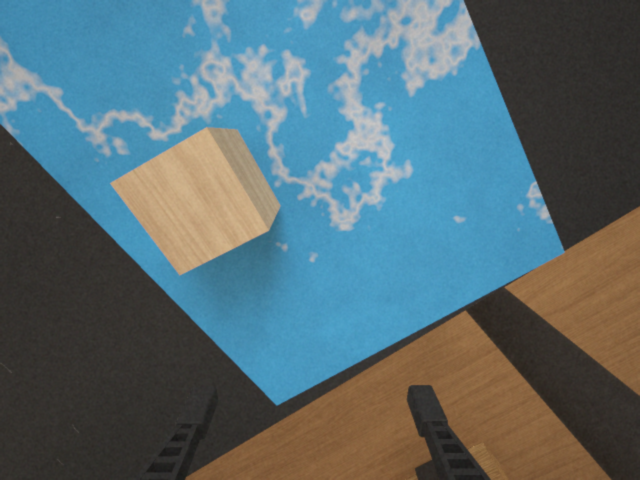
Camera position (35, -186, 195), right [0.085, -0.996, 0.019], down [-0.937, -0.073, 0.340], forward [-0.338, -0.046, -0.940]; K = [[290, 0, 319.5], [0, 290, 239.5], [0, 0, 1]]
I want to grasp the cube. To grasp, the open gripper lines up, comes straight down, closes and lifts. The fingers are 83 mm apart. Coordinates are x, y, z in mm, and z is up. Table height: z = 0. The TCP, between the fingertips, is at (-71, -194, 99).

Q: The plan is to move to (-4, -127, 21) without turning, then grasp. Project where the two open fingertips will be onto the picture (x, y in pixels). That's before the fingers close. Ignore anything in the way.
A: (142, 194) and (280, 195)

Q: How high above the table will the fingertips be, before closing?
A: 21 mm

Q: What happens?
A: It's held firmly, and lifts cleanly.
